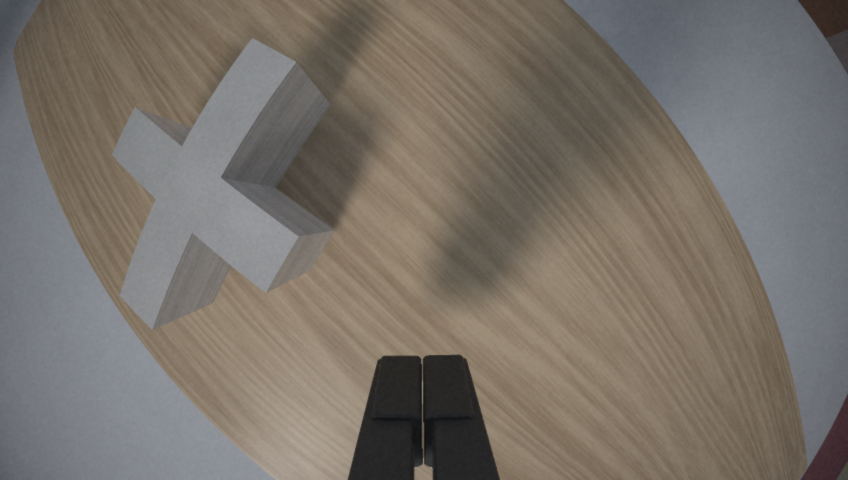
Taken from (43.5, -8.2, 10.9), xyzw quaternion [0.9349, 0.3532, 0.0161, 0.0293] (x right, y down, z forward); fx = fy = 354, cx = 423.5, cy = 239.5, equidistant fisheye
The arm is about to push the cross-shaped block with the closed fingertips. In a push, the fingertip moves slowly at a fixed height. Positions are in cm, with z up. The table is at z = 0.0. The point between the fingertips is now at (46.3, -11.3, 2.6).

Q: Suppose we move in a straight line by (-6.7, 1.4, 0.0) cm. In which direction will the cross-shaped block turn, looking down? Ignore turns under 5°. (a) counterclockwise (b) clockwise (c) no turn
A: a
